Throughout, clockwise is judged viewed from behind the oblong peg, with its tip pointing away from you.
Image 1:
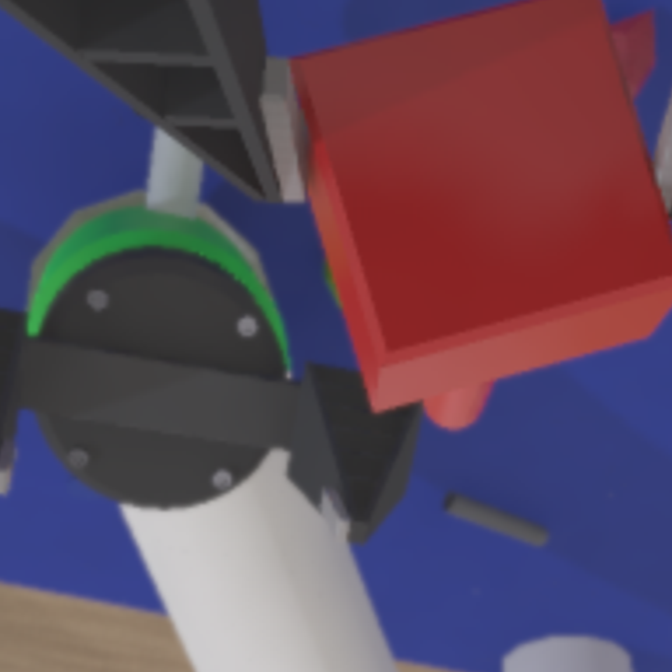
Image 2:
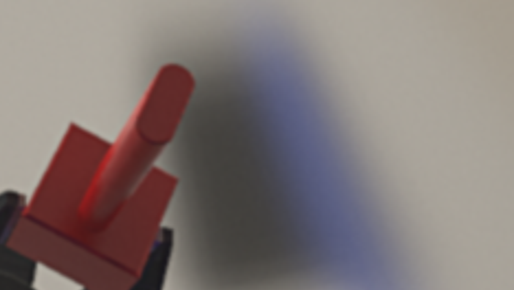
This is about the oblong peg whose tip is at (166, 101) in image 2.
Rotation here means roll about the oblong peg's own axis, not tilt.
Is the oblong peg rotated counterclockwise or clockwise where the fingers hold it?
counterclockwise

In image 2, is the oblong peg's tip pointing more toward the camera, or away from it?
toward
